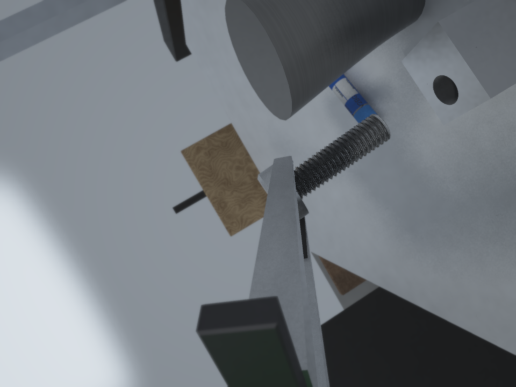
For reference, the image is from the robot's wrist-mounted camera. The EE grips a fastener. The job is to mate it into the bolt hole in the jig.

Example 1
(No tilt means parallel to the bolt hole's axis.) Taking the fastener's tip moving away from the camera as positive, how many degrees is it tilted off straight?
-8°
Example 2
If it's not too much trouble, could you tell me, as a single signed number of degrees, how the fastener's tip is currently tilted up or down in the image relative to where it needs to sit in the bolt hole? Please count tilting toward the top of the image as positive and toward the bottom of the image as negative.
+4°
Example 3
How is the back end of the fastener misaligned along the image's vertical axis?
Tilted down
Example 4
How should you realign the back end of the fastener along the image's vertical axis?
Tilt it up
